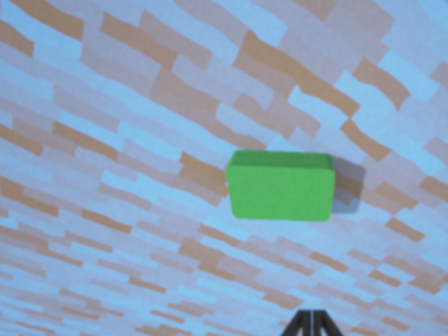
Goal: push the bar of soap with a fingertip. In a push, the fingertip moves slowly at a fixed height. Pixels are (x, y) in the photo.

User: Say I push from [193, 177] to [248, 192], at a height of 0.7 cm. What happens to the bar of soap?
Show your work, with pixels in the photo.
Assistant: In the photo, it goes mostly right.
The center of mass is at [282, 186].
The push's line passes below the center of mass.
Pushing right, below the center of mass, turns it counterclockwise.
Answer: It slides, and turns counterclockwise by about 10° (seen from above).
